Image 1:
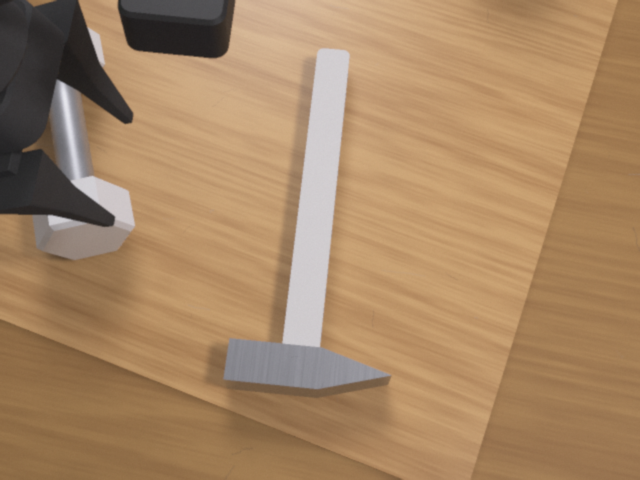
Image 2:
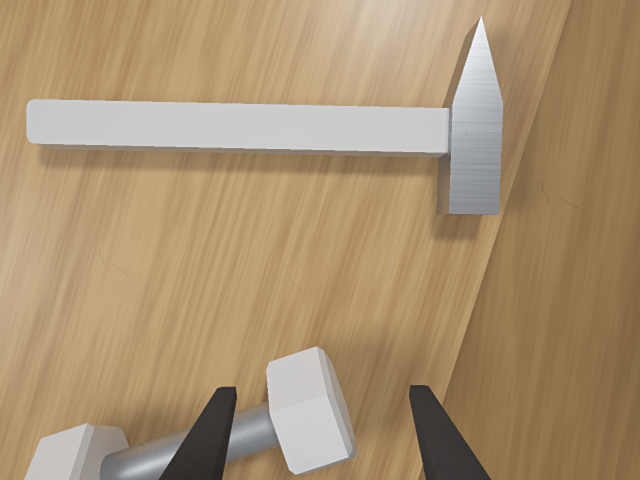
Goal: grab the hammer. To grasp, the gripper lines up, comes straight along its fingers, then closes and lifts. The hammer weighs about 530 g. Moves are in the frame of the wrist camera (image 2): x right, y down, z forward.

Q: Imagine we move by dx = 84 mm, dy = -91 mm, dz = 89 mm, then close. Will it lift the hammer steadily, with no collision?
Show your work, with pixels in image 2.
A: Open fingertips: (421, 168) and (532, 167)
Their height above the table: 26 mm
Way in: clear.
The fingers overlap it by 3 mm from their tips.
Width at the pads: 26 mm
Once gripped, the pads press on it head-on.
Weight: about 530 g
Center of mass: (439, 138)
The pads can hold that.
Answer: Yes
